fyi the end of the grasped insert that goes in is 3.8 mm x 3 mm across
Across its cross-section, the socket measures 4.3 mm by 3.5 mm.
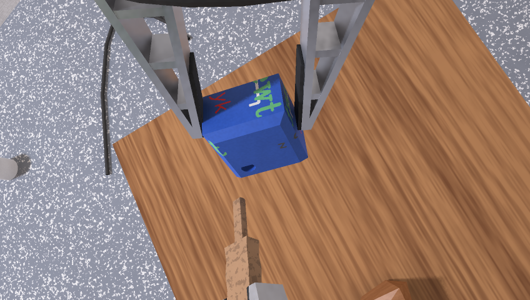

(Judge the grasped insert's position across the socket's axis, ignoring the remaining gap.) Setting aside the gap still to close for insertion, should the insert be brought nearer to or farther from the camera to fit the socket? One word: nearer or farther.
nearer

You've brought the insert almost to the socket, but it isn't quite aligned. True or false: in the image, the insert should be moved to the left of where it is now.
False

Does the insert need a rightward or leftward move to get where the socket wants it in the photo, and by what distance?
Rightward, 4 mm

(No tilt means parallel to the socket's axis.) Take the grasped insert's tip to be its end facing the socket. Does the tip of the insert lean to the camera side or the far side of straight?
It leans to the far side, by 3°.

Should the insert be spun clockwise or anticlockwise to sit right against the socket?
clockwise

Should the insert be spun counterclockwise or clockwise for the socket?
Clockwise
